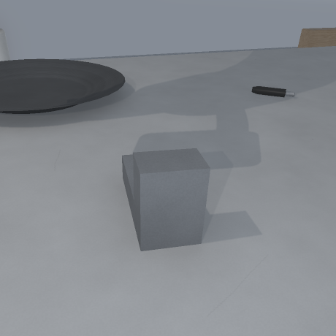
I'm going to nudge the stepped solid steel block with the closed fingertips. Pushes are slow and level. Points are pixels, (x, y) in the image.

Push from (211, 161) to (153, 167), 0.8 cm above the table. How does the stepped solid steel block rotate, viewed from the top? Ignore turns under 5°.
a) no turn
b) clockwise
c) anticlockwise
c
